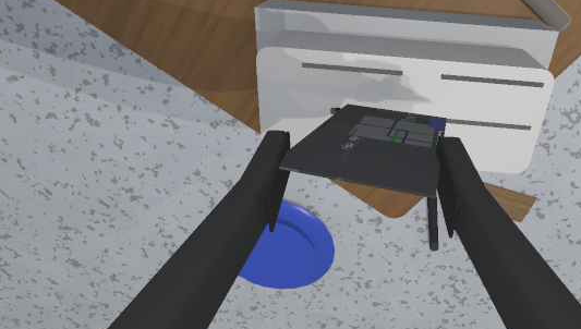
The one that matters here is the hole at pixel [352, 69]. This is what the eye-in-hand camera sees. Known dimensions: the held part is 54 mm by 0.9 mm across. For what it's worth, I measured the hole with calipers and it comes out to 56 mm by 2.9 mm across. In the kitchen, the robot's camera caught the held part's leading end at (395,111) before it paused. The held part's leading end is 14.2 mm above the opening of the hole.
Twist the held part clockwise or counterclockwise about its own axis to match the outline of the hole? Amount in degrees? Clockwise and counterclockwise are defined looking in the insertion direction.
Clockwise, 1°
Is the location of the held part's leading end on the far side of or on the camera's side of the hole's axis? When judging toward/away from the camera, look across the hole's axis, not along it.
Far side
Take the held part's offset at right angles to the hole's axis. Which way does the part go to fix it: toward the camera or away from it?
Toward the camera, 16.1 mm.
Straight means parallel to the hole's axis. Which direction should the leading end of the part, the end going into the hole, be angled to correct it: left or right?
left
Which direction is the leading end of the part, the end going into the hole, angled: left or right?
right
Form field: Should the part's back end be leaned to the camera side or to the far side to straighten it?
The back end should be leaned 10° to the far side.
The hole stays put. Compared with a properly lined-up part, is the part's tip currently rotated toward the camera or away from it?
The tip is rotated 10° away from the camera.
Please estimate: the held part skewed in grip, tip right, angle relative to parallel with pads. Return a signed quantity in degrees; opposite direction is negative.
+15
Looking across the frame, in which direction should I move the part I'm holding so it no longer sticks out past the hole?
To the left.
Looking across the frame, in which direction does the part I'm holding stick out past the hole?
To the right.
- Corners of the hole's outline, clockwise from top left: (302,62), (402,70), (402,75), (302,67)
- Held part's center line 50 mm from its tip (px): (374,142)
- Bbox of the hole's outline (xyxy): [302, 62, 402, 75]
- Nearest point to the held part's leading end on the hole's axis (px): (349,78)
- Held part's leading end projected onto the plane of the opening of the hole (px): (395,100)
